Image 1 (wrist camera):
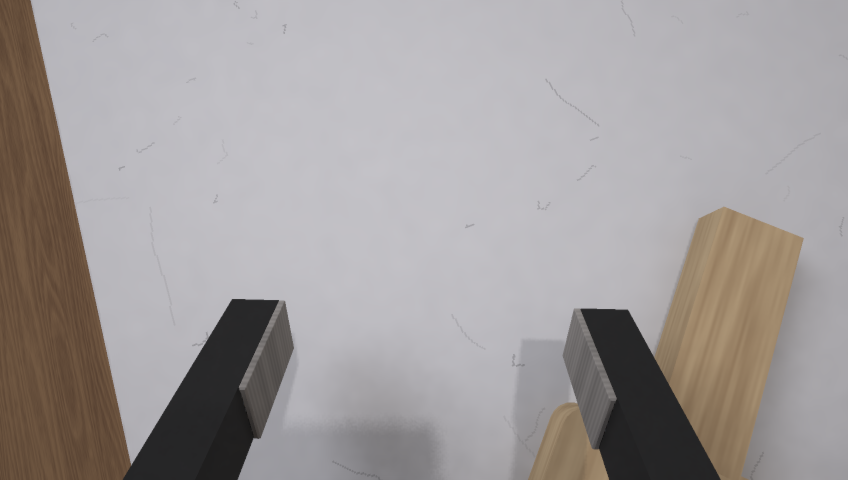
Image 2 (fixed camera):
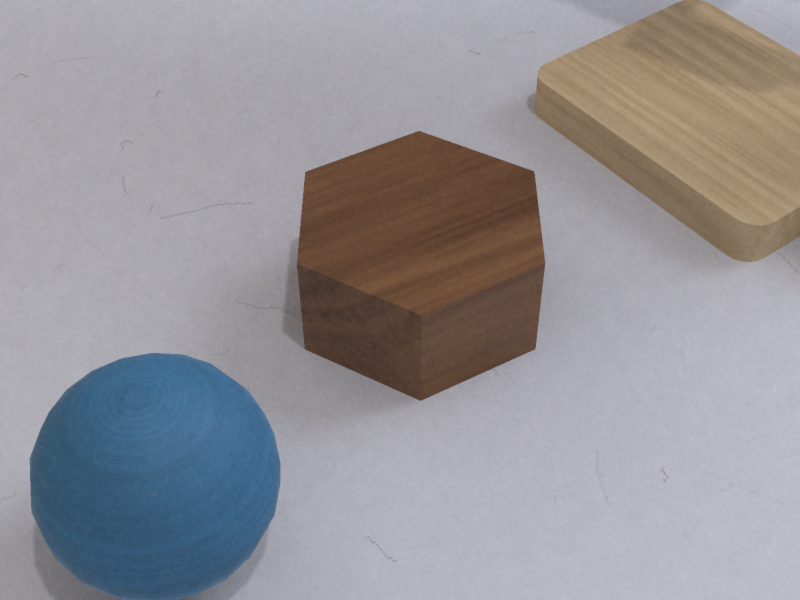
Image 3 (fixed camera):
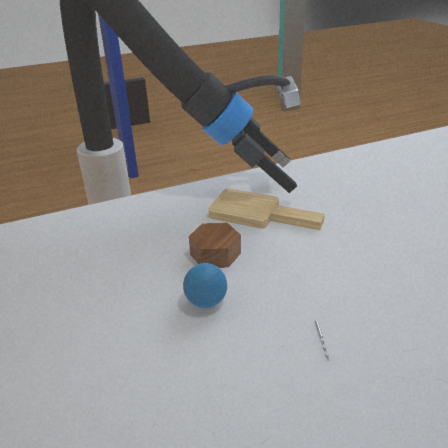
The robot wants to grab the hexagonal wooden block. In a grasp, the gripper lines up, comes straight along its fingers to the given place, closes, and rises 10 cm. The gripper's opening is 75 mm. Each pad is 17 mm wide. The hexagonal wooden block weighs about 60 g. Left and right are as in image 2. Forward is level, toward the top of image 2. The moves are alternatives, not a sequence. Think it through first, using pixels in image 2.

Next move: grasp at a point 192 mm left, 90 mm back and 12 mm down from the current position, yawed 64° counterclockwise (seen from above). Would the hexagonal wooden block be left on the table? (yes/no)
Open fingertips: (338, 187) and (498, 356)
Their height above the table: 19 mm
Way in: clear.
The fingers overlap it by 27 mm from their tips.
Width at the pads: 60 mm
Once gripped, the pads press on it head-on.
Weight: about 60 g
Center of mass: (419, 260)
The pads can hold that.
Answer: no

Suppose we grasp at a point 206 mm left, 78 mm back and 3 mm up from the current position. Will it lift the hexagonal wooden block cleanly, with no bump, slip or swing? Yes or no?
Open fingertips: (277, 281) and (432, 117)
Their height above the table: 33 mm
Way in: clear.
The fingers overlap it by 6 mm from their tips.
They meet a corner or a slope.
That's too steep for friction to hold.
Answer: No
